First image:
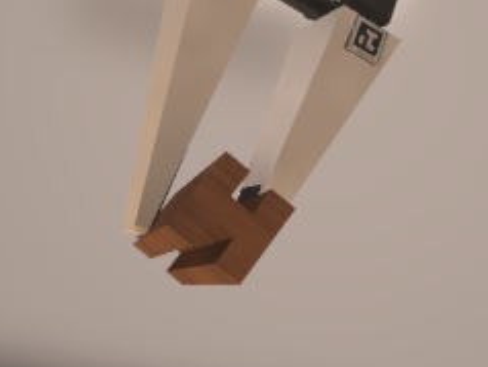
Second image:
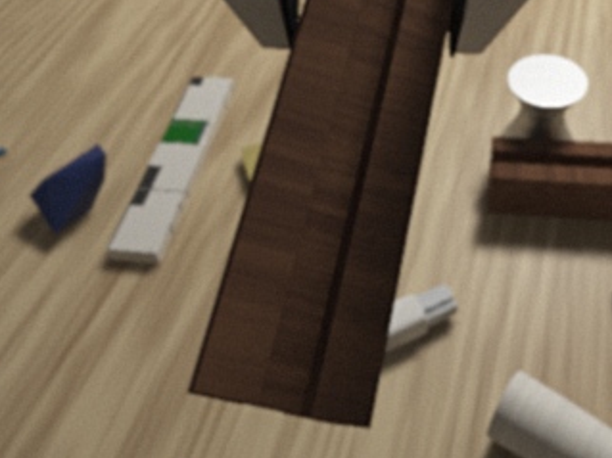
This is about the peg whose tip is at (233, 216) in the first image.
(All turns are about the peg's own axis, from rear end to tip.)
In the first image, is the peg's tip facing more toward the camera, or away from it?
toward
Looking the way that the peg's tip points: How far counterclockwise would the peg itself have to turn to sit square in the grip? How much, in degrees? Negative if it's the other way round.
-16
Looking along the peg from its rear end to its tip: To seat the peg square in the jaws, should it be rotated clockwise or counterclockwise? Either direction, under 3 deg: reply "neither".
clockwise
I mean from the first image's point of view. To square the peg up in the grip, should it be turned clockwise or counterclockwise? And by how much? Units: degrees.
16 deg counterclockwise
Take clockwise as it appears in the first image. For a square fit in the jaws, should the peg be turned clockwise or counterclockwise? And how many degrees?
16 deg counterclockwise
